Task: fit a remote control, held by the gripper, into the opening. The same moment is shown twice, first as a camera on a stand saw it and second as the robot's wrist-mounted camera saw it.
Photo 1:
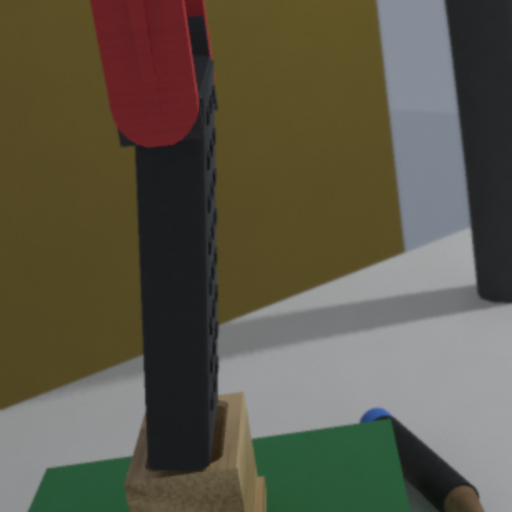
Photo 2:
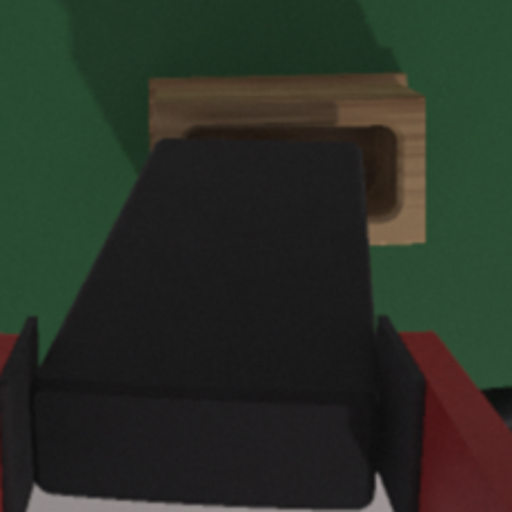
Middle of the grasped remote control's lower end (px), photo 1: (184, 433)
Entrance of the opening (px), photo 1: (188, 433)
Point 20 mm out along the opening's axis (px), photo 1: (178, 373)
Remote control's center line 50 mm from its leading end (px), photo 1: (180, 279)
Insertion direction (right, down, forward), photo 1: [0.10, 0.95, 0.29]
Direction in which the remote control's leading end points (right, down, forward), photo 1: [-0.06, 0.92, 0.38]
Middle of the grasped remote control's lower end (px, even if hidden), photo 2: (257, 178)
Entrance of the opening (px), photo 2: (291, 175)
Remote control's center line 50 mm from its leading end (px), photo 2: (238, 270)
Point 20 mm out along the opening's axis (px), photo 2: (301, 191)
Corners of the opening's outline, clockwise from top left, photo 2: (182, 130), (398, 125), (398, 217), (184, 223)
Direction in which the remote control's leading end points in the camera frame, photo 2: [0.12, -0.14, 0.98]
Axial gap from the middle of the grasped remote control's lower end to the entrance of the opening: 4 mm
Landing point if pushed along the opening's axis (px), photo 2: (256, 175)
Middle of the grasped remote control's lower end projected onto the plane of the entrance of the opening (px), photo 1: (186, 444)

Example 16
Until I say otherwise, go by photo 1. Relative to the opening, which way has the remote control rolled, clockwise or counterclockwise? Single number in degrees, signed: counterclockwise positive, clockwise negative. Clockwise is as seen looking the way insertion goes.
-1

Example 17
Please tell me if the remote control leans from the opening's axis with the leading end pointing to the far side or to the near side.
Far side

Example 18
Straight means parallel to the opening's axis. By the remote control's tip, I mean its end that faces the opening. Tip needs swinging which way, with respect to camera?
Toward the camera.

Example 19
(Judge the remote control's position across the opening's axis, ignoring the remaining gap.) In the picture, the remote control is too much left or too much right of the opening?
Too much left

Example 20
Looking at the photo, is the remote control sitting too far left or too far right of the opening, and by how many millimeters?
Too far left, 1 mm

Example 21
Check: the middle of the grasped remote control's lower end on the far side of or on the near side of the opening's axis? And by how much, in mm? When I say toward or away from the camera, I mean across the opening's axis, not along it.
Near side, 7 mm

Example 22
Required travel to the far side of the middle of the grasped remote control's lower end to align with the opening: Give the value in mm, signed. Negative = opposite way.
7
